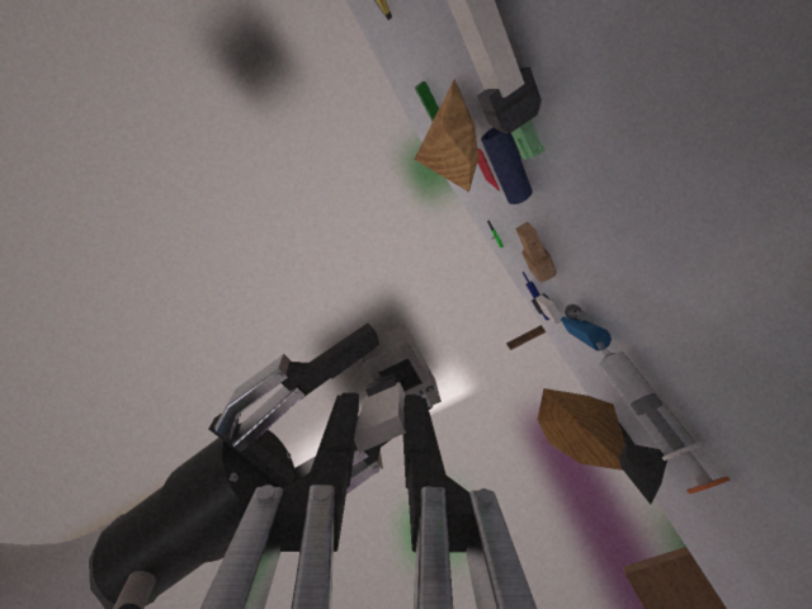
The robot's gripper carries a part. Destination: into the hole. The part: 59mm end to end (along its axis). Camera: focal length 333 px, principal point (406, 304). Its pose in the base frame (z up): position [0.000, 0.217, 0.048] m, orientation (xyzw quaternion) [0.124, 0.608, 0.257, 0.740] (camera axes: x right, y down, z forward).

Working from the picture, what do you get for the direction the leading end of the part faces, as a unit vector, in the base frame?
[0.97, 0.09, 0.21]
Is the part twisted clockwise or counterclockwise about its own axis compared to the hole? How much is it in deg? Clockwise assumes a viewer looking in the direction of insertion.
Clockwise, 4°
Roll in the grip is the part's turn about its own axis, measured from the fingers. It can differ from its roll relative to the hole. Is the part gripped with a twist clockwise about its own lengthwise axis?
No
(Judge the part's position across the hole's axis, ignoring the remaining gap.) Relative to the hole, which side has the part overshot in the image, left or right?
Left
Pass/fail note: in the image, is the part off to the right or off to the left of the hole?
Off to the left
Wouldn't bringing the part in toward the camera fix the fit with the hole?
Yes
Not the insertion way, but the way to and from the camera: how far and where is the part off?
5 mm too far from the camera
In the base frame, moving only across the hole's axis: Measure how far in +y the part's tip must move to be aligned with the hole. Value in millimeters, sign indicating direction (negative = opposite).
0
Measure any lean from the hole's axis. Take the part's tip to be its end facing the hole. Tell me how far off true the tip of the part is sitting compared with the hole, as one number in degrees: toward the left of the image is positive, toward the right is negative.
-3°
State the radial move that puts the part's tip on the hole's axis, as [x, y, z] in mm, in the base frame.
[0.9, -0.2, -9.4]
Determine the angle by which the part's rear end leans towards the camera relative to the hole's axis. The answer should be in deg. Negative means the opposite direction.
19
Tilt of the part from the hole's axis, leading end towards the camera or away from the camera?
Away
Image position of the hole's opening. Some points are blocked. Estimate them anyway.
(400, 377)
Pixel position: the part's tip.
(386, 388)
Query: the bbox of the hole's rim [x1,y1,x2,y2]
[379, 359, 421, 395]
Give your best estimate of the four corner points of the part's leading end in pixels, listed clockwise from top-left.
(373, 383), (392, 375), (400, 394), (381, 402)
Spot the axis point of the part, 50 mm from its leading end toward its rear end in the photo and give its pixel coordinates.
(380, 425)
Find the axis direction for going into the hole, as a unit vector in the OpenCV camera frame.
[-0.08, -0.36, 0.93]
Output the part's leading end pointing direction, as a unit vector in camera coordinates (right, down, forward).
[-0.01, -0.04, 1.00]
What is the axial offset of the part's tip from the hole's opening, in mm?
2 mm
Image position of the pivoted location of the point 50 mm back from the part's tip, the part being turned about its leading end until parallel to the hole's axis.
(390, 460)
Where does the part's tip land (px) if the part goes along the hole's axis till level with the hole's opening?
(386, 386)
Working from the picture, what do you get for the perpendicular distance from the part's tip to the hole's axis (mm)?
9 mm
